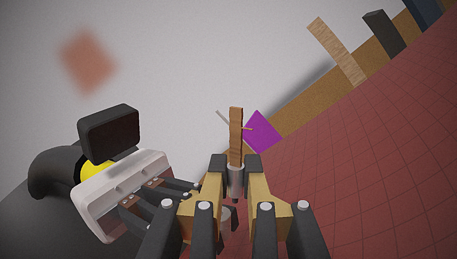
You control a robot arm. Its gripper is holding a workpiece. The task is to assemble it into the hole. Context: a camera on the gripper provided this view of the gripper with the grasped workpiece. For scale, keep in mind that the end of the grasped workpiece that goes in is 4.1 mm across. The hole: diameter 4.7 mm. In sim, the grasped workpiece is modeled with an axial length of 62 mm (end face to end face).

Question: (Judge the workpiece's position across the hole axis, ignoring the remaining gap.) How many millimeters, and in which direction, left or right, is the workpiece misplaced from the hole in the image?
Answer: 9.9 mm, right

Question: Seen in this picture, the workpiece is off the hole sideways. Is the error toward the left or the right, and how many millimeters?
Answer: Toward the right, 9.9 mm

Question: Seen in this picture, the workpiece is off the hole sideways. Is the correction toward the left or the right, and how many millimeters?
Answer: Toward the left, 9.9 mm

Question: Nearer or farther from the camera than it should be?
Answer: farther
